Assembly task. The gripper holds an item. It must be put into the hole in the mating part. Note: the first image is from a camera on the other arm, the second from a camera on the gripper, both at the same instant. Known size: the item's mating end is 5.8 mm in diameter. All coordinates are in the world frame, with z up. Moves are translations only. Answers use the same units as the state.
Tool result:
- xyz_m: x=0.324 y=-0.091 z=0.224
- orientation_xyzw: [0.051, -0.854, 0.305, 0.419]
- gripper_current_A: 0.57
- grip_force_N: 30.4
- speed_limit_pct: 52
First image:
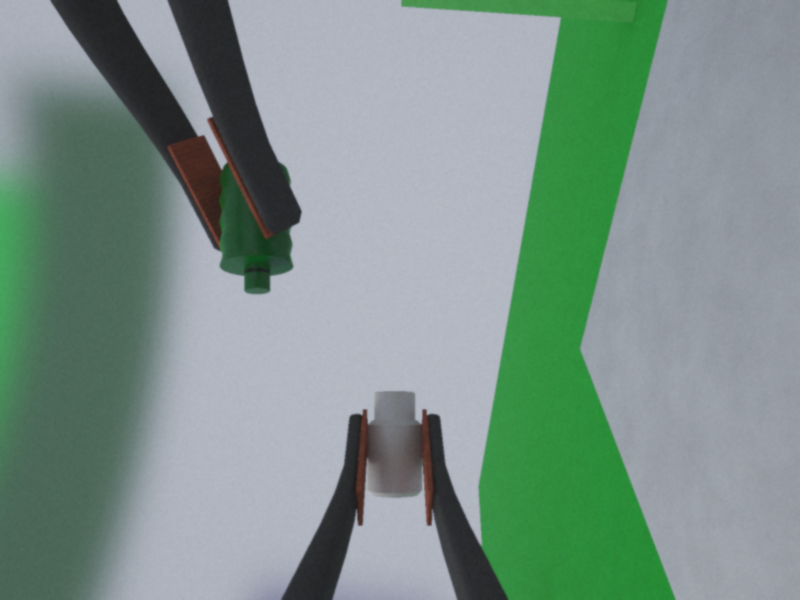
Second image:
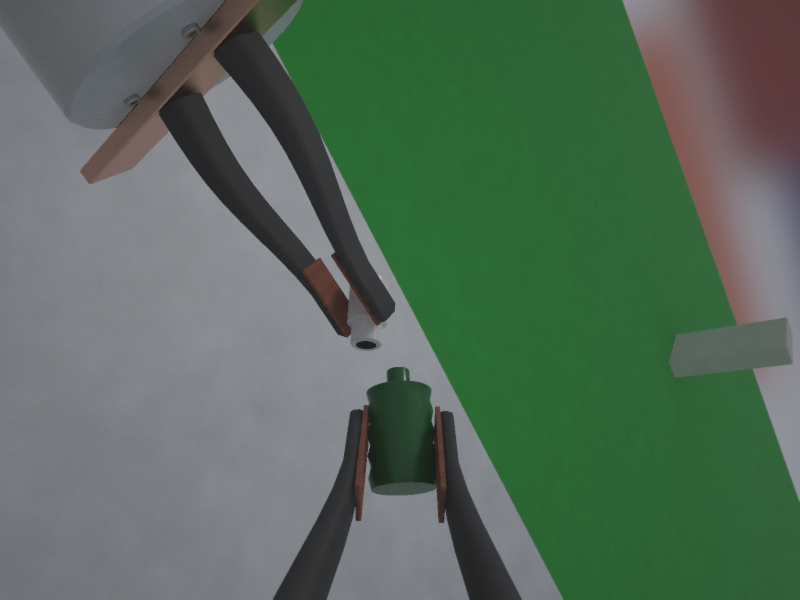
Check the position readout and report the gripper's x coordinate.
0.324
